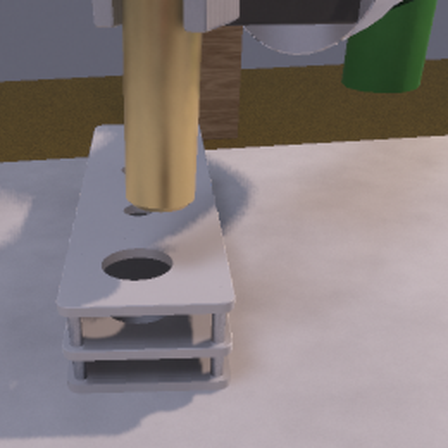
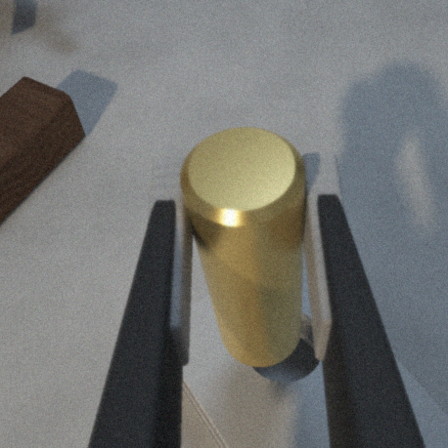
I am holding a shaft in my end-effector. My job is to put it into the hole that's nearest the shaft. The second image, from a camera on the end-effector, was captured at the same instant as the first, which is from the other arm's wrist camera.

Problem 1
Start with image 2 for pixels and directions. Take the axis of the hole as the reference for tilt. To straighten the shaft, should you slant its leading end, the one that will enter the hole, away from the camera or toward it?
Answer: toward
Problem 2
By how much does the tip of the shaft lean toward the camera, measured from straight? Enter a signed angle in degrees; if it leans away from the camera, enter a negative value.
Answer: -1.5°
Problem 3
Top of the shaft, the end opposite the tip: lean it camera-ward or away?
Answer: Away
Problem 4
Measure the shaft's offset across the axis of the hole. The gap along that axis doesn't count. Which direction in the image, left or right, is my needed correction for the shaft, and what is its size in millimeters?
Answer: Right, 7.4 mm
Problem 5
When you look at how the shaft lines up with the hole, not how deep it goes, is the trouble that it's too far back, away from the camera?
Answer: No
